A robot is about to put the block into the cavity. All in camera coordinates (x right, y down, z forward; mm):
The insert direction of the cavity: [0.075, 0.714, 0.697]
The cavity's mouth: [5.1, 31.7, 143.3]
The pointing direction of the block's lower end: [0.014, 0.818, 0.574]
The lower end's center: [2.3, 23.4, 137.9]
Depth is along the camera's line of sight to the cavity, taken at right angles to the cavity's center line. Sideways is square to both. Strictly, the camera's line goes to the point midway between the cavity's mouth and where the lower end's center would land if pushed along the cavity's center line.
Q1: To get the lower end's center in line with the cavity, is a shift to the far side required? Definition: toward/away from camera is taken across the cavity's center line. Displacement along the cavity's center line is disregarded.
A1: No
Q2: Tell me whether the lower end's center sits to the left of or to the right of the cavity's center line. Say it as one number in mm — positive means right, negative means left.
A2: -2
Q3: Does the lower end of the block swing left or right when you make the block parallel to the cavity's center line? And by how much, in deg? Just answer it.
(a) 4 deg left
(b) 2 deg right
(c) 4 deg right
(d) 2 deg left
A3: c
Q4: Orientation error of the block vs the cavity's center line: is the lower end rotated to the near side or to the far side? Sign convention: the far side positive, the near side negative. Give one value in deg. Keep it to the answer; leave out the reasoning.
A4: -9
